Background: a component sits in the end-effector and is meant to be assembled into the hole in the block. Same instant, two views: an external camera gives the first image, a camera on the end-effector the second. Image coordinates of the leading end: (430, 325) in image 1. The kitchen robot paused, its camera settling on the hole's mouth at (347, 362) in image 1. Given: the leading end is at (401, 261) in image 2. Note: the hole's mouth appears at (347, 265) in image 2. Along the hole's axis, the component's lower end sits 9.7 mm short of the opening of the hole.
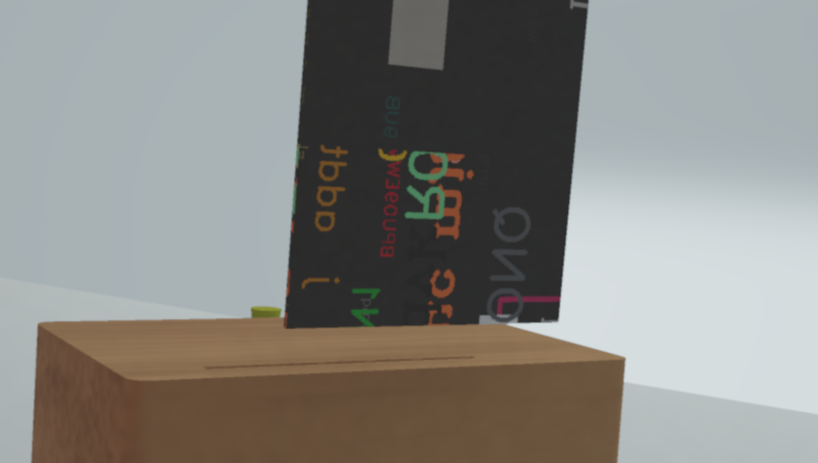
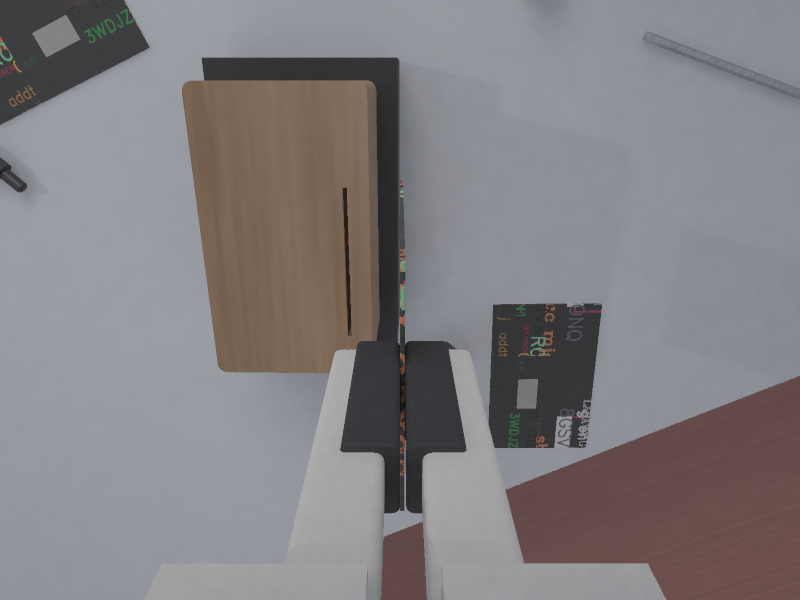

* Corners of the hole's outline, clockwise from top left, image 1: (209, 366), (466, 356), (470, 357), (212, 368)
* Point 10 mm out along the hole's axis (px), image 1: (351, 306)
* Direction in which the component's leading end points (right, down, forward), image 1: [-0.08, 0.99, 0.09]
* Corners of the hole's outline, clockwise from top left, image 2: (342, 190), (346, 190), (351, 333), (348, 333)
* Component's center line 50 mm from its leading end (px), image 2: (401, 322)
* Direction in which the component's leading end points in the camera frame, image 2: [0.00, -0.36, 0.93]
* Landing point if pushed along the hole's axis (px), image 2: (402, 253)
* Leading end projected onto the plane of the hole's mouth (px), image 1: (426, 382)
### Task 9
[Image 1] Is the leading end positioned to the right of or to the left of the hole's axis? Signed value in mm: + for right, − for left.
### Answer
13.9
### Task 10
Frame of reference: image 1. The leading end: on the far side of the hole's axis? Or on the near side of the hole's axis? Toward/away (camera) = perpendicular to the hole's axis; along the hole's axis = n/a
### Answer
Near side
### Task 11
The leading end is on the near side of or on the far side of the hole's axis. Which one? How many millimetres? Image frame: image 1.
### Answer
Near side, 14.1 mm
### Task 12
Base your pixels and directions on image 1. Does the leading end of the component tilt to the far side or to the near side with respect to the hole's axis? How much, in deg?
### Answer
Far side, 1°
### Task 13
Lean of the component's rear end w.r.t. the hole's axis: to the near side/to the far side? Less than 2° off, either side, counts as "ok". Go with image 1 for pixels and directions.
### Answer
ok
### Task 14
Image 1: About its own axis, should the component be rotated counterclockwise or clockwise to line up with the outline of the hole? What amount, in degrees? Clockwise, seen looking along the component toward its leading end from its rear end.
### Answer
0°
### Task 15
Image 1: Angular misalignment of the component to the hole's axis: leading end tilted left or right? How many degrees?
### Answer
Left, 1°
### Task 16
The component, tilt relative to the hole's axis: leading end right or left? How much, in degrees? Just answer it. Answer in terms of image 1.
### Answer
Left, 1°
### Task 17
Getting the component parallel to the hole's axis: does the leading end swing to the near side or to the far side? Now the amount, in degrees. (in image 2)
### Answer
0°
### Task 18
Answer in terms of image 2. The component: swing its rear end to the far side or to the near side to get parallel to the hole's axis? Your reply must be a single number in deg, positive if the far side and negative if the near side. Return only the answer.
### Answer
0
